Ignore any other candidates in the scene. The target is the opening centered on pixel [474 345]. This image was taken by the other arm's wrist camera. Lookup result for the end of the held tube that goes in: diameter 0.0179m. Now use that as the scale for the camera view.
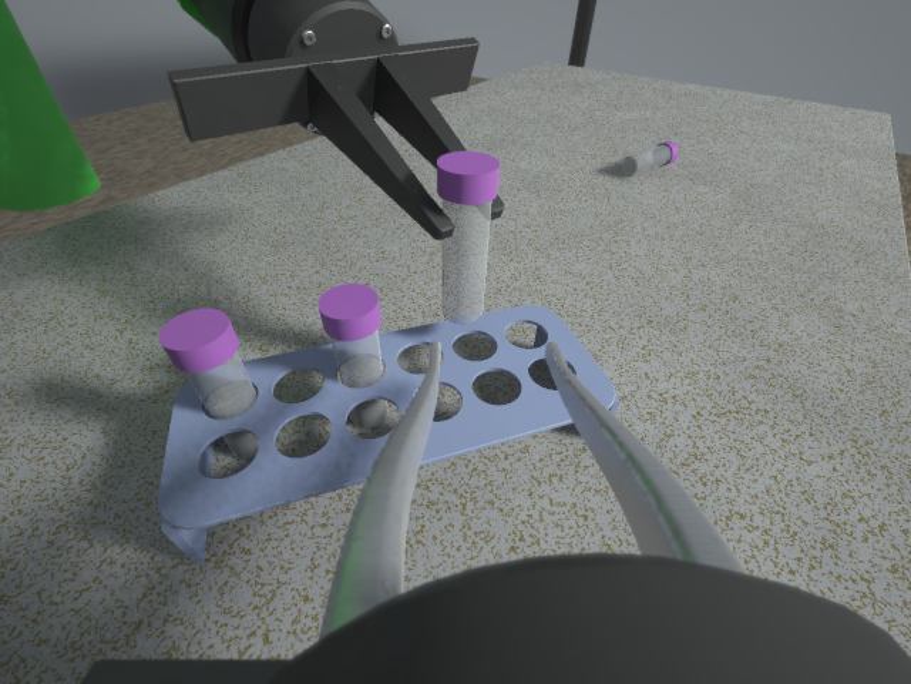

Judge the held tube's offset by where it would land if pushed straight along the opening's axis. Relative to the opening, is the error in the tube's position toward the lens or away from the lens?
Away from the lens
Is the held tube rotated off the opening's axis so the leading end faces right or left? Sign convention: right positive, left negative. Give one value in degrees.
0
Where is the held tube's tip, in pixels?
[462, 312]
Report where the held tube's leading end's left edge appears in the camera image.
[444, 311]
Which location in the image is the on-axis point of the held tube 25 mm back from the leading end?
[464, 264]
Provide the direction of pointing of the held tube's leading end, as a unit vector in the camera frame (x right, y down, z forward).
[-0.02, 0.74, 0.68]
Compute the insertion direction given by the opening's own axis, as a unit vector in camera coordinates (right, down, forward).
[-0.02, 0.74, 0.68]
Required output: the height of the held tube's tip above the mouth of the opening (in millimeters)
12.8
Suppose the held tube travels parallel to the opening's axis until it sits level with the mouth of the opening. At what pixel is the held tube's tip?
[461, 334]
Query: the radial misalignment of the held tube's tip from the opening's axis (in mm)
9.2
